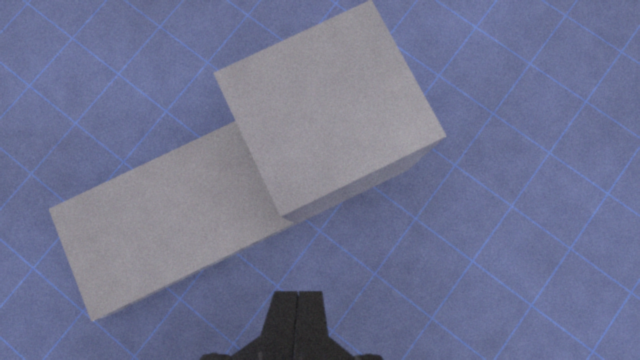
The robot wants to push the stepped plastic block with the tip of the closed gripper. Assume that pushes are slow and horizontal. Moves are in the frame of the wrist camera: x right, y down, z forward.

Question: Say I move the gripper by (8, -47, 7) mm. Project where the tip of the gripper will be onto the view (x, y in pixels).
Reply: (322, 162)

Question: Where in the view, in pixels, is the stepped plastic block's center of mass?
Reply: (282, 155)

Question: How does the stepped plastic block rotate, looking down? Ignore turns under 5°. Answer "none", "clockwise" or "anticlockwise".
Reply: anticlockwise
